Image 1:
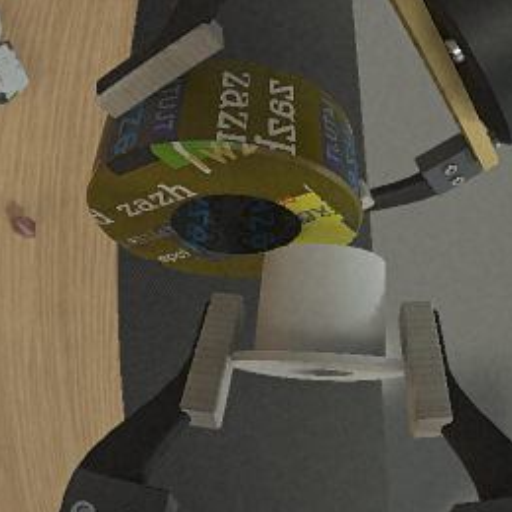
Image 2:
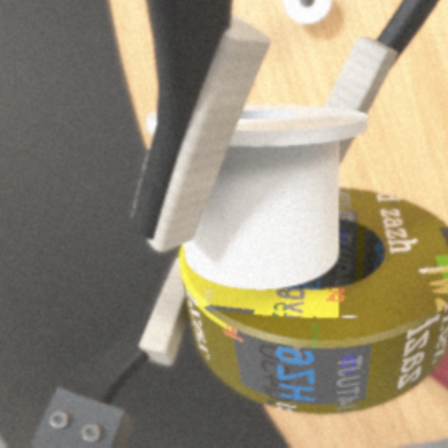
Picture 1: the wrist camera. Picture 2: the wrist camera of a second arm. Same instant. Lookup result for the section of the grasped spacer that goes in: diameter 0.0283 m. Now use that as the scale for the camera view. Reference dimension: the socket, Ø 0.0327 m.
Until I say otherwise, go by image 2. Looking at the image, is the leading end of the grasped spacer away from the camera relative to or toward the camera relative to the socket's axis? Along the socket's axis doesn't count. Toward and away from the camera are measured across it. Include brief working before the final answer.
Image 2: leading end at (261, 250), socket at (316, 247)
Image 1: leading end at (324, 264), socket at (235, 227)
Let g be the gap along the axis, d the offset away from image 2's camera, and s the offset to the right in image 2
s ≈ -11.4 mm
In image 2 it looks -0.8 mm out along the axis: 0.83 g + 0.55 d + 0.04 s = -0.8
In image 1 it looks 20.7 mm across the axis (right is positive): -0.72 d - 0.7 s = 20.7
Solving: g = 11.3 mm, d = -17.7 mm
Answer: toward

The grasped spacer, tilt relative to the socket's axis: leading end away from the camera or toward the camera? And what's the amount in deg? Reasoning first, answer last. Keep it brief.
Leading end at (261, 250)
20 mm back along its center line: (258, 147)
If it were straight, that would be at (256, 151)
The difference has a component of 5.4 px away from the camera
At about 1.95 px/mm, that's 5.4 / 1.95 = 2.8 mm
Its rear end leans asin(2.8 / 20) = 8° that way, so its leading end points toward the camera
Answer: toward, 8°

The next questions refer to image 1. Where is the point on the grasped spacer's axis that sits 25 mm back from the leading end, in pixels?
(319, 369)

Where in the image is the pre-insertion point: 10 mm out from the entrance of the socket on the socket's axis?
(234, 264)

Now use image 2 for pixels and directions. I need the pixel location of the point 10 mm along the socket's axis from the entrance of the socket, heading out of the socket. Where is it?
(316, 211)

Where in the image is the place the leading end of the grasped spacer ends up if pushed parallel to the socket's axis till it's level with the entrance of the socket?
(265, 295)

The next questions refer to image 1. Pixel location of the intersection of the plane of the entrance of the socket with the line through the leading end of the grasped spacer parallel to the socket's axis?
(321, 223)

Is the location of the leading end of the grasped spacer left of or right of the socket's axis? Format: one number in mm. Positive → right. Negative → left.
21.1

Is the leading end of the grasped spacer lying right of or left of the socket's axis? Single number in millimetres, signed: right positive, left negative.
21.1
